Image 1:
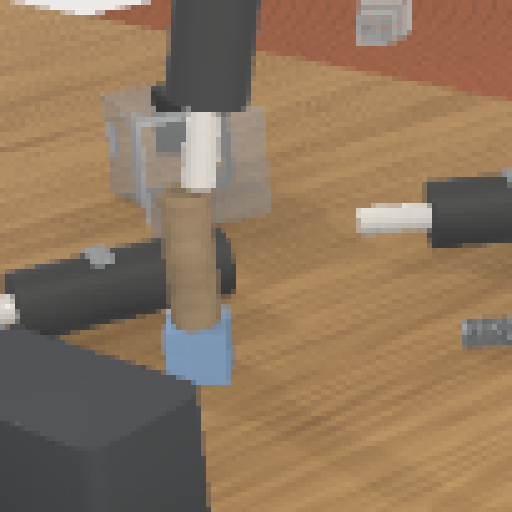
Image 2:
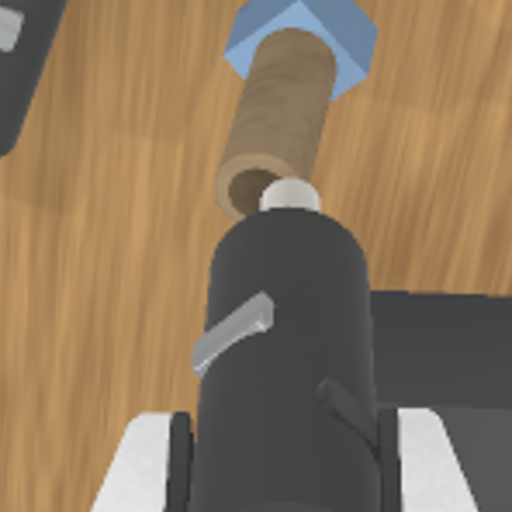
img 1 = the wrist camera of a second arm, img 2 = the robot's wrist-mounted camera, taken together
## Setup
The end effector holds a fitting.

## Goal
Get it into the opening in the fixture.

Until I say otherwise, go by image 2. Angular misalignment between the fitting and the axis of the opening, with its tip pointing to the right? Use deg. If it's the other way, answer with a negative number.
-6
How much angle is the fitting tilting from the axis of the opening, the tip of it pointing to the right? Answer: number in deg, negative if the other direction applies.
-6
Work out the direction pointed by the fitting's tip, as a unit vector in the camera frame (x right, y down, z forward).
[-0.03, -0.60, 0.80]
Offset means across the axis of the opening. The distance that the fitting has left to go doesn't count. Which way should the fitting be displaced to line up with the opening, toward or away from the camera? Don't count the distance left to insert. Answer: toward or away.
away
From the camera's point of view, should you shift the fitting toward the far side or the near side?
The far side
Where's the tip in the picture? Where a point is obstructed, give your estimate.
(290, 202)
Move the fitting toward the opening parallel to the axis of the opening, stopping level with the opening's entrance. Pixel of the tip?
(292, 195)
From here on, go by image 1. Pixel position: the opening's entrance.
(183, 189)
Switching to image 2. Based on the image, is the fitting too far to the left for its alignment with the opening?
No
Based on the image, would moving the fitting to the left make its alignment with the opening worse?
No
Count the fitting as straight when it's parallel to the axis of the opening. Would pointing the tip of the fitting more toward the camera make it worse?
No
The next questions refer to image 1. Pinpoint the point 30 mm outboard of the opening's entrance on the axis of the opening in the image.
(167, 25)
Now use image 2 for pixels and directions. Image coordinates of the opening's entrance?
(259, 194)
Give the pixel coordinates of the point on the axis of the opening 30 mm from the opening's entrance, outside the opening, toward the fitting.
(207, 378)
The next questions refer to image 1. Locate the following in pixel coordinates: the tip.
(197, 185)
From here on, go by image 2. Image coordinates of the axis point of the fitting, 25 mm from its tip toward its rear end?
(288, 328)
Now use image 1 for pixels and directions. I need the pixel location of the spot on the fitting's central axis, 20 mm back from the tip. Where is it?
(208, 76)
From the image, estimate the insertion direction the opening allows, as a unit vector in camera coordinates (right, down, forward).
[0.10, 0.92, 0.37]
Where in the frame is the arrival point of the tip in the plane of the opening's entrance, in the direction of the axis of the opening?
(198, 192)
